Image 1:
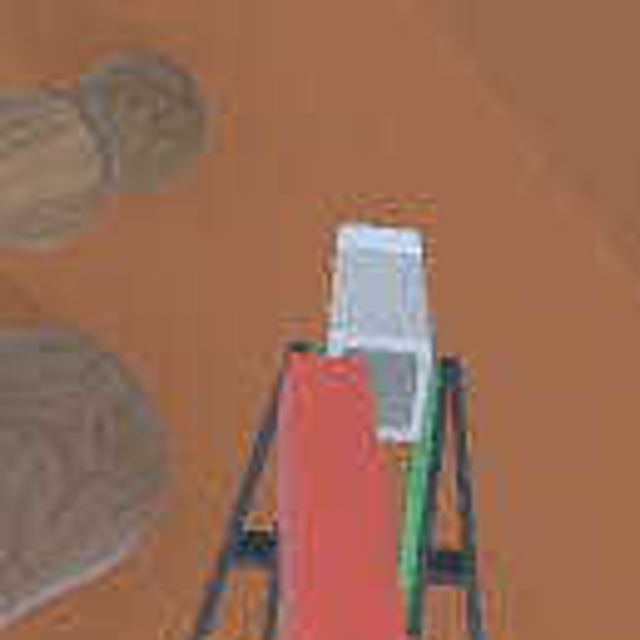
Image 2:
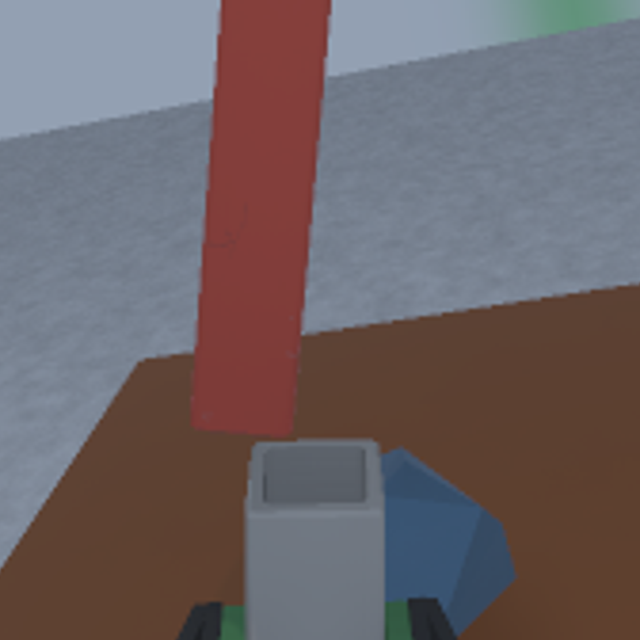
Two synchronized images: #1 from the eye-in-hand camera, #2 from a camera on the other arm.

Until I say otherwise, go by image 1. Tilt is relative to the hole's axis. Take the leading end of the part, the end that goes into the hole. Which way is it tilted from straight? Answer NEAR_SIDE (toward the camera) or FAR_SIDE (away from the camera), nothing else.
NEAR_SIDE
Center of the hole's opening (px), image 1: (376, 388)
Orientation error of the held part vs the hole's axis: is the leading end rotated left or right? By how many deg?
Left, 4.6°
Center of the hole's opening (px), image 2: (315, 473)
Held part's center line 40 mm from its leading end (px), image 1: (339, 599)
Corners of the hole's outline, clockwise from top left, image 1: (341, 345), (420, 354), (410, 431), (331, 423)
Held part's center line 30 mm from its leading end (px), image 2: (269, 107)
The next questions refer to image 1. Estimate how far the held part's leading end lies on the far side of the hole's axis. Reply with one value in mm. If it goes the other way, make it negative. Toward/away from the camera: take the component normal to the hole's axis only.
-1.8
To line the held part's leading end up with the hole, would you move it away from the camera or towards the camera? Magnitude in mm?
Away, 1.8 mm
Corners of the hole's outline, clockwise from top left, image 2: (266, 447), (364, 445), (369, 502), (261, 504)
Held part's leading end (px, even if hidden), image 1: (321, 391)
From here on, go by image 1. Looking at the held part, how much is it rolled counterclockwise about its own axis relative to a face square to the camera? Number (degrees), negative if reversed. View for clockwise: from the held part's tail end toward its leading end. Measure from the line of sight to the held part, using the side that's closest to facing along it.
-13.6
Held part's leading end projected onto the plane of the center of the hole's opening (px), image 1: (323, 373)
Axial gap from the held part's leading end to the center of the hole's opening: 6.1 mm
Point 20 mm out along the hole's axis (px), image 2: (314, 268)
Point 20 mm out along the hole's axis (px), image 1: (376, 456)
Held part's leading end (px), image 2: (244, 406)
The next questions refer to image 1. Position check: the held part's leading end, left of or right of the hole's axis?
Left
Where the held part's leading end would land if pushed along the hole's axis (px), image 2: (245, 467)
